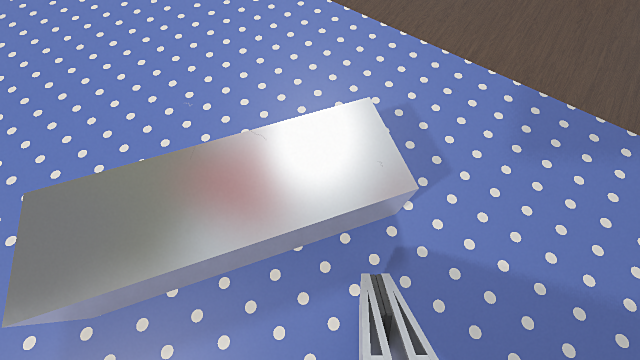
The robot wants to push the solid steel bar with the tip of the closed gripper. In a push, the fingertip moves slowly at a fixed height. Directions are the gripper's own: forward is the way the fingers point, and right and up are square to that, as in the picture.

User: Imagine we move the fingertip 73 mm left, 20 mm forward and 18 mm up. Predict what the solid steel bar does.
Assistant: It slides, and turns clockwise by about 15° (seen from above).

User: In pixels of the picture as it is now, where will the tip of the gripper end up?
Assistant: (186, 218)

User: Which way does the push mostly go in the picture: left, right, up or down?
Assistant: left
